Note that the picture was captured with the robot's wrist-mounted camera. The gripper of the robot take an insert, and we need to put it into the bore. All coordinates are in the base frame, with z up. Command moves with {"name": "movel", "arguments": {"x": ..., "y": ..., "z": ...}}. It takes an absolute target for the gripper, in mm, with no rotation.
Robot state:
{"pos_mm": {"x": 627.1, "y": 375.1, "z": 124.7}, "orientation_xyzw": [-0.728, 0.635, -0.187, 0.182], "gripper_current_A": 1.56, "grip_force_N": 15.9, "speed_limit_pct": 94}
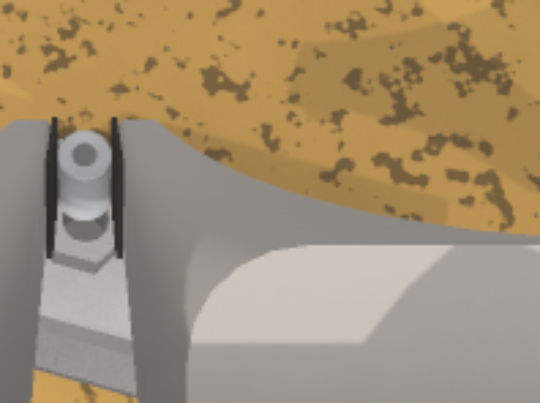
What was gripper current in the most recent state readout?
1.56 A
